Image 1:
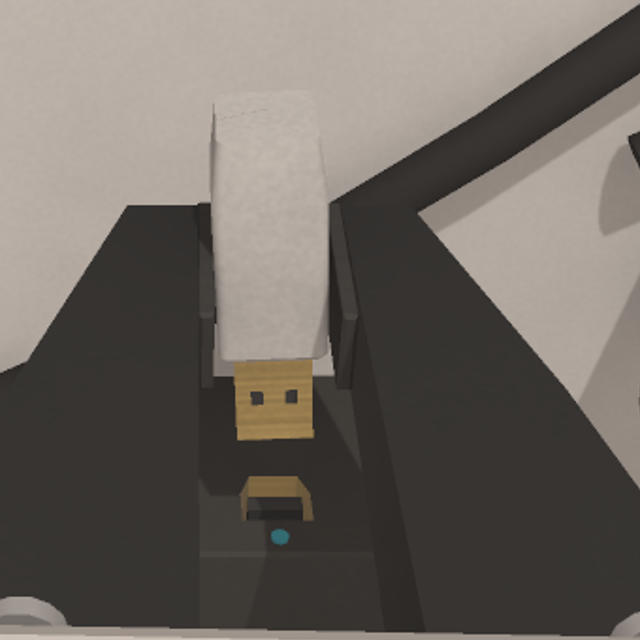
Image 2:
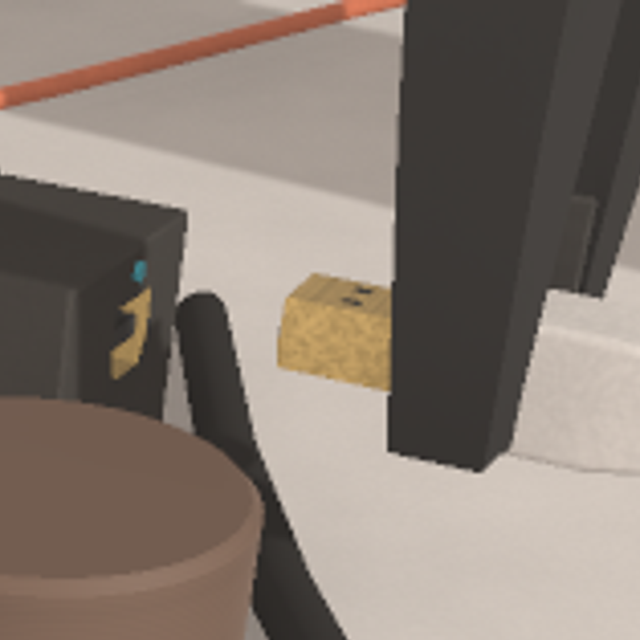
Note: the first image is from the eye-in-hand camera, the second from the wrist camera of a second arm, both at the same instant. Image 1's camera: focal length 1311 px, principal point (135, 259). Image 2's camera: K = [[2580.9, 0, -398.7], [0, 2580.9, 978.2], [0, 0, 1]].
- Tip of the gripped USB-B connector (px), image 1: (273, 419)
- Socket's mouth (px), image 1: (275, 498)
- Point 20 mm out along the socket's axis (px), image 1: (283, 362)
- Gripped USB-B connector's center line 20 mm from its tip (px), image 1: (269, 262)
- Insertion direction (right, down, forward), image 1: [0.02, 0.84, 0.54]
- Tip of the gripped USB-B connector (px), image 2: (291, 321)
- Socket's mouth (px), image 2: (129, 335)
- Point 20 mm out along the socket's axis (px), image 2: (323, 378)
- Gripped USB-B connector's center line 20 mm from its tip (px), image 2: (501, 365)
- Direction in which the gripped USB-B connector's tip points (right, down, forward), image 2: [-0.86, -0.31, 0.40]
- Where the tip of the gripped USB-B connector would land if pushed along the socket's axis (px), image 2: (140, 289)
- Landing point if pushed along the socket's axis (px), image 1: (267, 524)

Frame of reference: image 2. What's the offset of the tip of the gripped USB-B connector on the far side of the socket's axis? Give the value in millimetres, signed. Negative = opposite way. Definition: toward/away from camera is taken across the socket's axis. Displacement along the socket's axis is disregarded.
0

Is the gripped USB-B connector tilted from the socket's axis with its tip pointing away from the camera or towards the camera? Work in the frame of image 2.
Towards

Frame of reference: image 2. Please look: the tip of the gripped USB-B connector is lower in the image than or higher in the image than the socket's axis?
Higher

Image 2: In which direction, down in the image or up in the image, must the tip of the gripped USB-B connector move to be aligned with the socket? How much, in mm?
5 mm down
